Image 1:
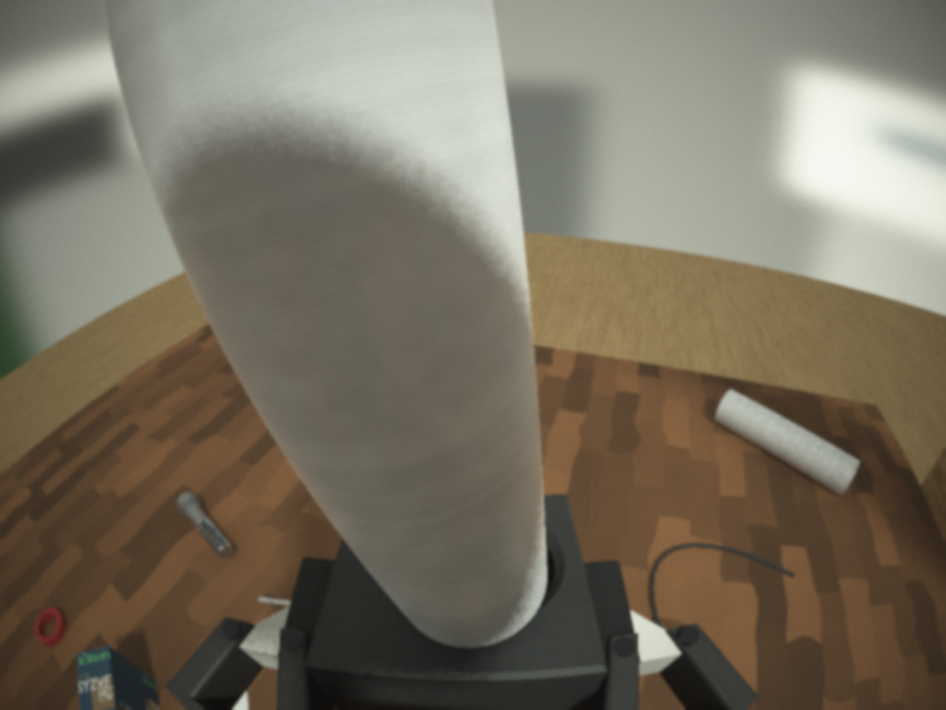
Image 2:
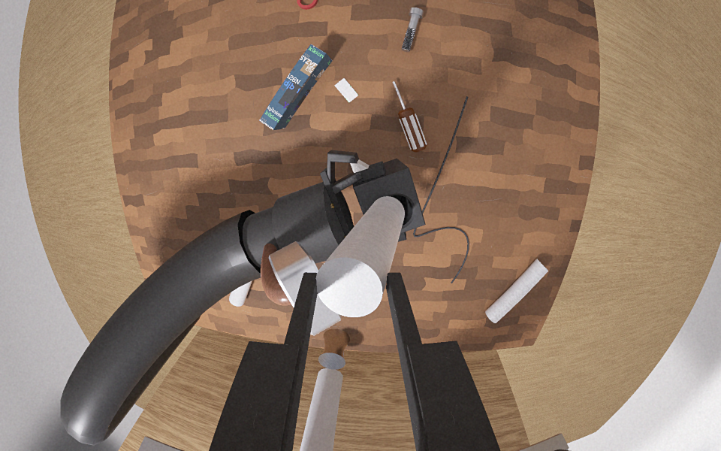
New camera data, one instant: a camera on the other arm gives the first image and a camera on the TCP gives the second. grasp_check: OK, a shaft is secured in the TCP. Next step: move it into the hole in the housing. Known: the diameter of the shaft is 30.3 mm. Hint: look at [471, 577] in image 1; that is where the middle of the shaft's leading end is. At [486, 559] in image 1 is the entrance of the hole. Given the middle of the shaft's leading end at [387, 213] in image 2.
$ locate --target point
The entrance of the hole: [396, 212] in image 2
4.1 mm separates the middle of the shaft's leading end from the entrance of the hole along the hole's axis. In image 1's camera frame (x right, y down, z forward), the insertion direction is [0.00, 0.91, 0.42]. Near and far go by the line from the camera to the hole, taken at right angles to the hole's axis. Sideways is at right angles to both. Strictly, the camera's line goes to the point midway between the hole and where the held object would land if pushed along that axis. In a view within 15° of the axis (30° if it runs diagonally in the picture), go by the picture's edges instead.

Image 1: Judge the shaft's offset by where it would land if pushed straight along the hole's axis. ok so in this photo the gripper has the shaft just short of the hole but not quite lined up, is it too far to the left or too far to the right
too far to the left

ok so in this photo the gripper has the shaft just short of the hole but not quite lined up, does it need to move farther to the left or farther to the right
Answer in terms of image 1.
farther to the right

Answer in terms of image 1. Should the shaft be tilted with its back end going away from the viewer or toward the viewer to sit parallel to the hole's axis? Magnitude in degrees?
13 degrees away

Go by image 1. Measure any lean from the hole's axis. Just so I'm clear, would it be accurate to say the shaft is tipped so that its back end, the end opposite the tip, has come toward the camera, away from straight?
Yes

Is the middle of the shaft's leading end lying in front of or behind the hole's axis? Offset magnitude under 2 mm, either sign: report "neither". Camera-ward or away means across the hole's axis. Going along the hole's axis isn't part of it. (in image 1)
In front

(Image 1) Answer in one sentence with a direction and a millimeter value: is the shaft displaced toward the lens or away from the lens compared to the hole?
It is displaced 8.2 mm toward the lens.

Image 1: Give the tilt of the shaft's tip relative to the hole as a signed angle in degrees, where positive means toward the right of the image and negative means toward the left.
+8°

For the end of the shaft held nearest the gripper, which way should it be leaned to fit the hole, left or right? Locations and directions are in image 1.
right
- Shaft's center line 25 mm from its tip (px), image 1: [446, 513]
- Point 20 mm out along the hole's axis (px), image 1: [488, 493]
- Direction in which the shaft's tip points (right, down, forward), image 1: [0.15, 0.78, 0.60]
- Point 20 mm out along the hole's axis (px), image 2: [400, 219]
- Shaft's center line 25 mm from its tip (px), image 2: [383, 221]
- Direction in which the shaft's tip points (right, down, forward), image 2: [0.24, -0.29, 0.93]
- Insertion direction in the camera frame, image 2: [-0.02, -0.36, 0.93]
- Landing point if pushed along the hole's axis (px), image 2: [386, 211]
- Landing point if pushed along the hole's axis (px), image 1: [471, 588]
